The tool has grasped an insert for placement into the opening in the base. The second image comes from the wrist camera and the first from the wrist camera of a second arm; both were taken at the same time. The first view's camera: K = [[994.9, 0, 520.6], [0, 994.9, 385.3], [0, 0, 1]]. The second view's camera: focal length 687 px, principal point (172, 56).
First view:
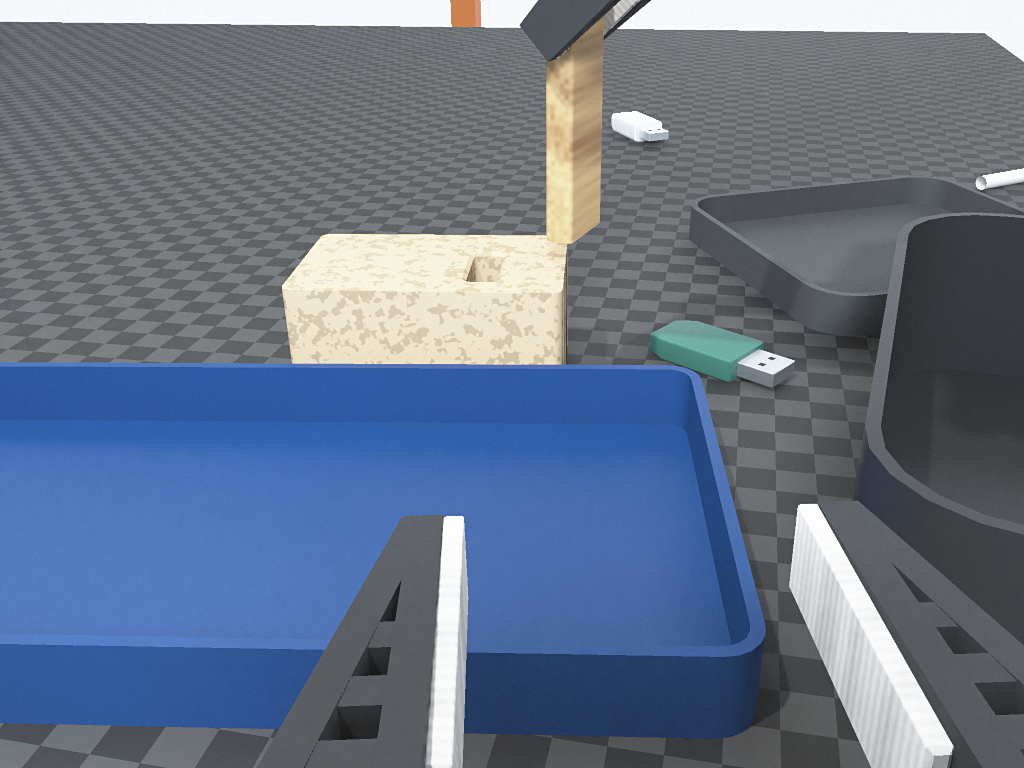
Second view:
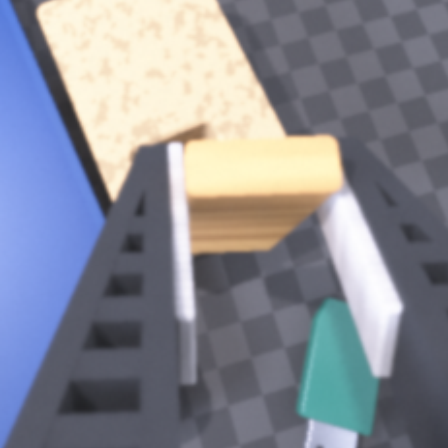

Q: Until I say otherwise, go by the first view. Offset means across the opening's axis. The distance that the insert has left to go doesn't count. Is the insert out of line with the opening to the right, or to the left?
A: right
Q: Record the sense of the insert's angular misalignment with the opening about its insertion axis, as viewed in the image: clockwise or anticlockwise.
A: clockwise
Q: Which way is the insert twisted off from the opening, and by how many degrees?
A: Clockwise, 22°
